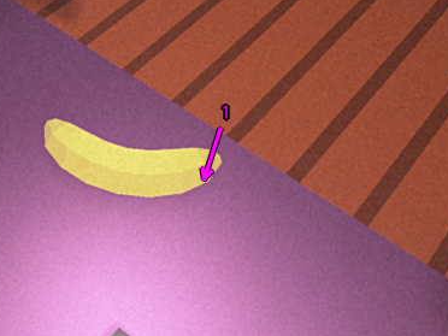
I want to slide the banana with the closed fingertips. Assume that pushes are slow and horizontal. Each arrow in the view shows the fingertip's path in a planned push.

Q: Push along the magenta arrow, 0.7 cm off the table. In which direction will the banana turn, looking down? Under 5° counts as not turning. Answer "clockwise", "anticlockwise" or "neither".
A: clockwise
